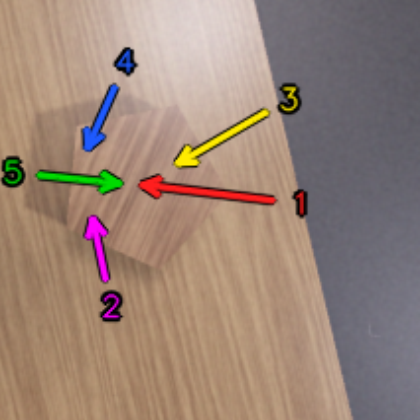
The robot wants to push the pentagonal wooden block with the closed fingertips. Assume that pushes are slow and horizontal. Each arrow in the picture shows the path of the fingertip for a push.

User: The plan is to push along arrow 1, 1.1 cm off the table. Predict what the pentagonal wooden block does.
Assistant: It slides along with almost no turn.
